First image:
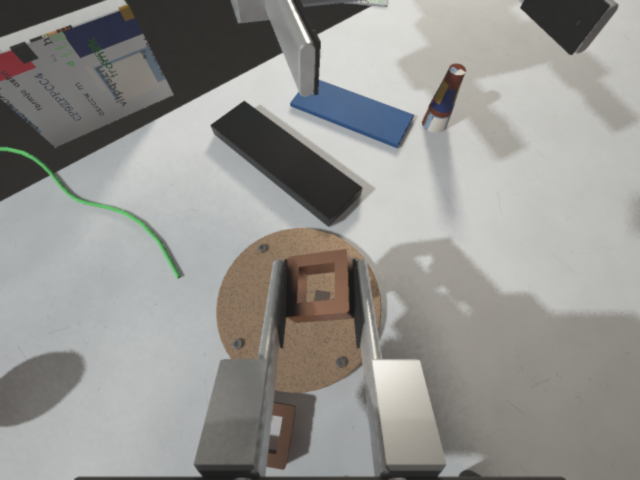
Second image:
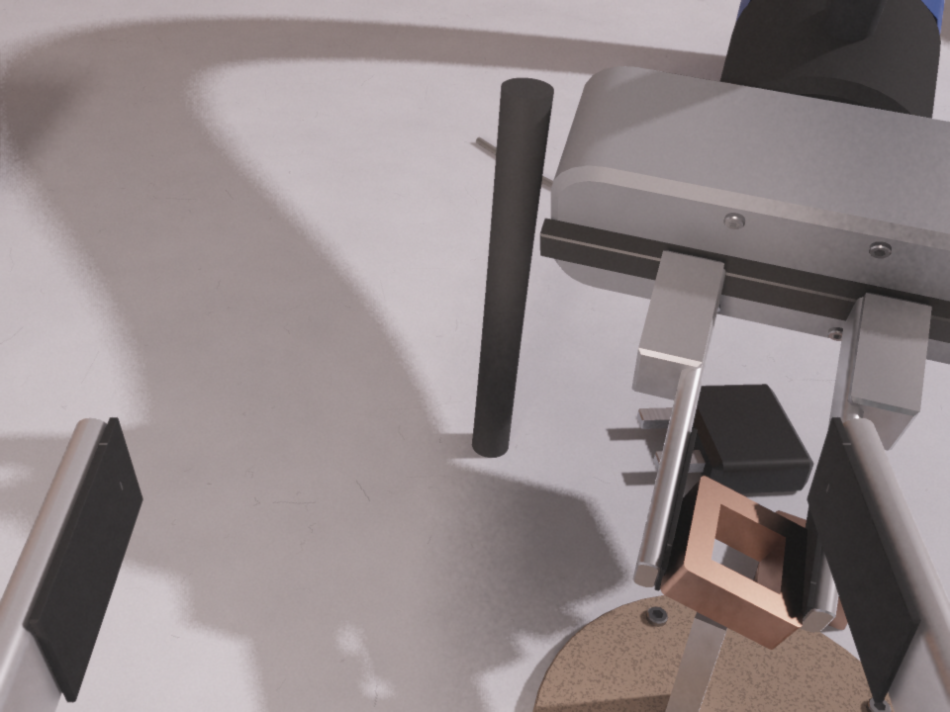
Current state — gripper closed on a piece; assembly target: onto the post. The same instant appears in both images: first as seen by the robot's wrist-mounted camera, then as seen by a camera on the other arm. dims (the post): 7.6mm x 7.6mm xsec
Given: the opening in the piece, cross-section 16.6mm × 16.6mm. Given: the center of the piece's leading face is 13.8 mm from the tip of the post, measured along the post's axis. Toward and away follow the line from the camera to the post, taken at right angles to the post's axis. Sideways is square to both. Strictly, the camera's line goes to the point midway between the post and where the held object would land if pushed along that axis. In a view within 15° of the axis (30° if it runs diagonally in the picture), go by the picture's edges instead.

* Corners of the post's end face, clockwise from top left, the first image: (315, 289), (330, 292), (328, 307), (313, 304)
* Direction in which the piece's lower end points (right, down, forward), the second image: [-0.35, 0.65, 0.68]
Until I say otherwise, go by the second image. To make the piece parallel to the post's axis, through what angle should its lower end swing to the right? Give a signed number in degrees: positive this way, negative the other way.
19
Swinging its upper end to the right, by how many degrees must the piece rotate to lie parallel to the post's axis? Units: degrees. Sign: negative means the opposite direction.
-19
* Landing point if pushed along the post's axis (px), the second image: (711, 612)
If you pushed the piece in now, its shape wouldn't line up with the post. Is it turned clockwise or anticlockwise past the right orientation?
It's turned anticlockwise past it.
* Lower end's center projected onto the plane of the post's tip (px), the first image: (323, 297)
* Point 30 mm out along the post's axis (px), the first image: (322, 280)
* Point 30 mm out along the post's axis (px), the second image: (743, 523)
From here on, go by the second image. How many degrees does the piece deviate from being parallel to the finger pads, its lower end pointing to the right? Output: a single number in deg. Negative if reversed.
-19
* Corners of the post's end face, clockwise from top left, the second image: (703, 595), (734, 607), (726, 630), (694, 617)
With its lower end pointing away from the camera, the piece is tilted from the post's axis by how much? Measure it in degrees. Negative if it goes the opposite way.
1
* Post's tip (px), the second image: (714, 612)
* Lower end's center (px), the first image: (323, 290)
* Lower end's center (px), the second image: (724, 573)
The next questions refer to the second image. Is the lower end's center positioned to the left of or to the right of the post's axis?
Left
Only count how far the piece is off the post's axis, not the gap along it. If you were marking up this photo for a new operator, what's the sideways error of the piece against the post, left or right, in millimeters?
Left, 1 mm
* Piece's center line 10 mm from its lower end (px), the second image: (747, 550)
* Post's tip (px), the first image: (322, 298)
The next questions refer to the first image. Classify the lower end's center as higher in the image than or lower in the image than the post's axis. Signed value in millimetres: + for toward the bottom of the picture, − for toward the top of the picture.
0
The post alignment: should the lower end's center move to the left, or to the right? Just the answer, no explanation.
Left
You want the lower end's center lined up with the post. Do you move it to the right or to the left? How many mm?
1 mm left
